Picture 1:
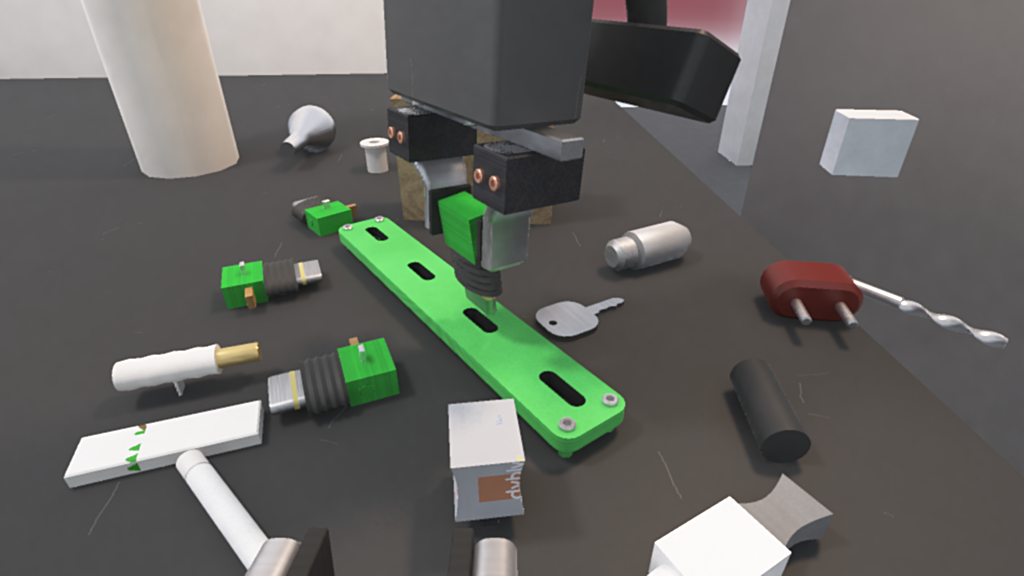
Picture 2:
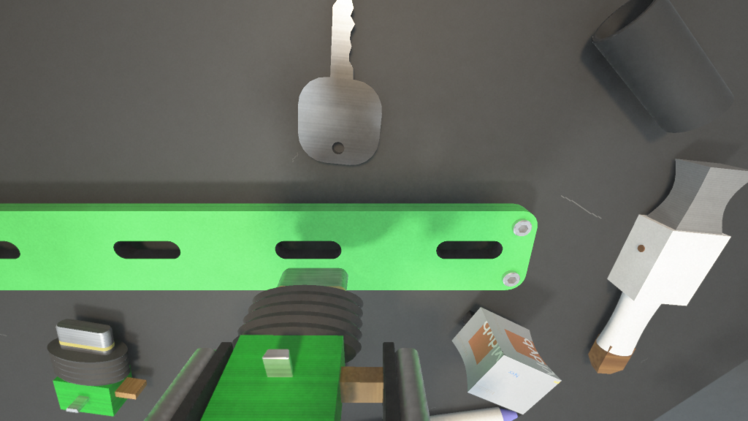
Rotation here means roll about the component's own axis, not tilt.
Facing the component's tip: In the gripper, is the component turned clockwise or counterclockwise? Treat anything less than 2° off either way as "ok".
ok
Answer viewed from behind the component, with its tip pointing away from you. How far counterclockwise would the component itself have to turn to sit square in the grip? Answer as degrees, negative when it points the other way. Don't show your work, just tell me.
0.4
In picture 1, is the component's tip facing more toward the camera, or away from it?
Away
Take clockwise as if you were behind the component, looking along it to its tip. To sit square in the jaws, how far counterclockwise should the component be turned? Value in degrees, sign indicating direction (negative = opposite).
0.4
